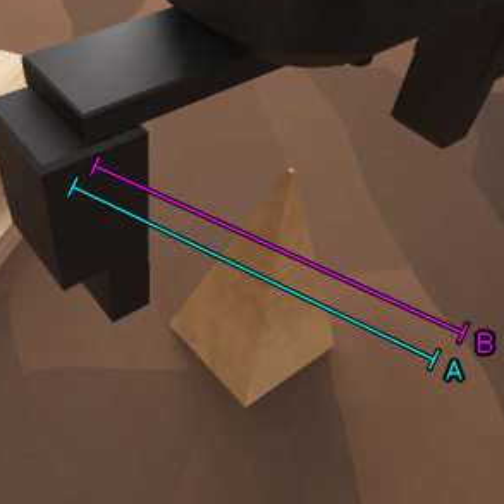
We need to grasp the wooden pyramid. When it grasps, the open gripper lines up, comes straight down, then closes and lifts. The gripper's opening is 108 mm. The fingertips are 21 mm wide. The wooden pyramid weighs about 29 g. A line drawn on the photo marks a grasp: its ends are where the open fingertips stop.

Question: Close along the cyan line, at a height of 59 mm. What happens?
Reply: The fingers miss it, and close on air.
